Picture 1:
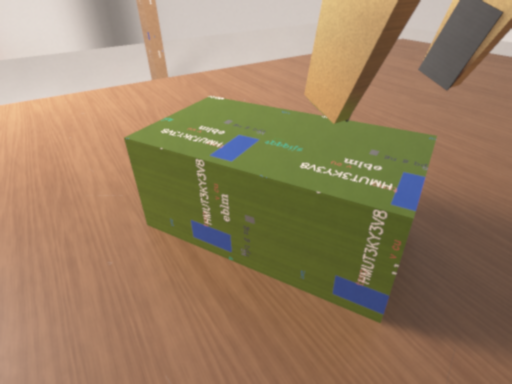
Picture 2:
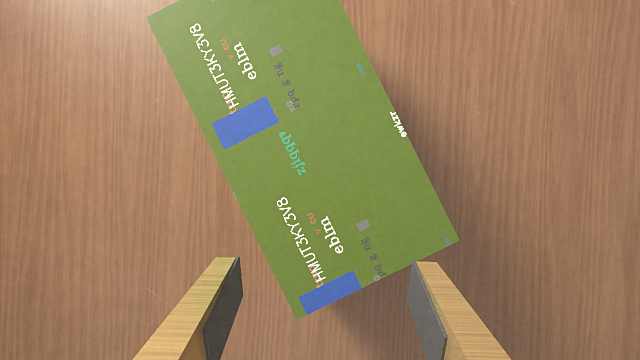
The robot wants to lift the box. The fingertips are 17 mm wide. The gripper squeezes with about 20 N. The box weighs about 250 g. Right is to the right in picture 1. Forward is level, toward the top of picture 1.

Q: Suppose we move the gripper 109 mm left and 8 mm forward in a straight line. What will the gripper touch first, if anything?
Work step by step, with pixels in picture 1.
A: Path of the gripper's tip: (387, 92) to (134, 91)
Height above the table: 108 mm to 108 mm
Nothing is in the way.
Answer: Nothing
